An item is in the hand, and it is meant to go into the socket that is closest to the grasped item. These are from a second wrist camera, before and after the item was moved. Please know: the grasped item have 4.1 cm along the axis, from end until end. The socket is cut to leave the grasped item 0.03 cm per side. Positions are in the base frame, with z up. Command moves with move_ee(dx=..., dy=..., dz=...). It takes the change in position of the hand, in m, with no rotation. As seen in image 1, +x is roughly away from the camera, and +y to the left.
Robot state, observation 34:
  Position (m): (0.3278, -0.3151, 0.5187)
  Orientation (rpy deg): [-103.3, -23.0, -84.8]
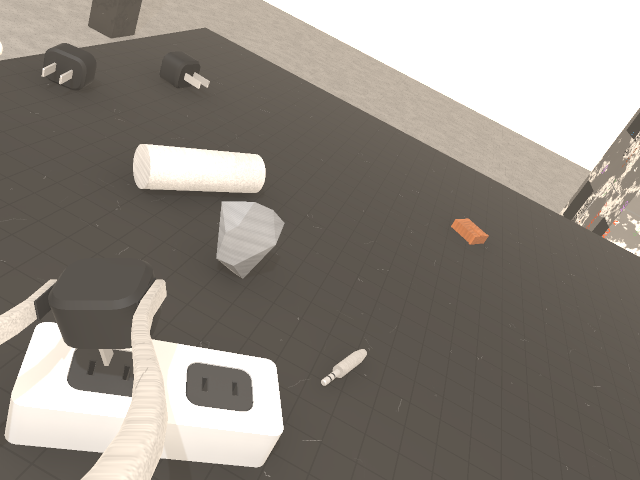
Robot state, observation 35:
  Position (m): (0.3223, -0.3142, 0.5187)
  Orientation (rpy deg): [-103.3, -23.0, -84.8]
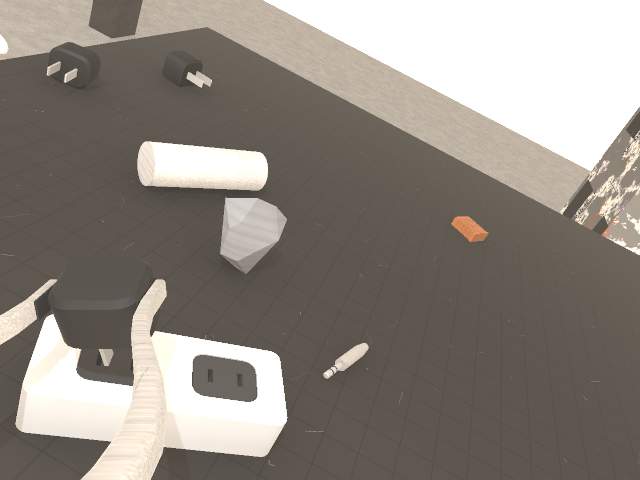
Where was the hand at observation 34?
(0.3278, -0.3151, 0.5187)
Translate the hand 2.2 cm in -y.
move_ee(dx=0.0000, dy=-0.0220, dz=0.0000)
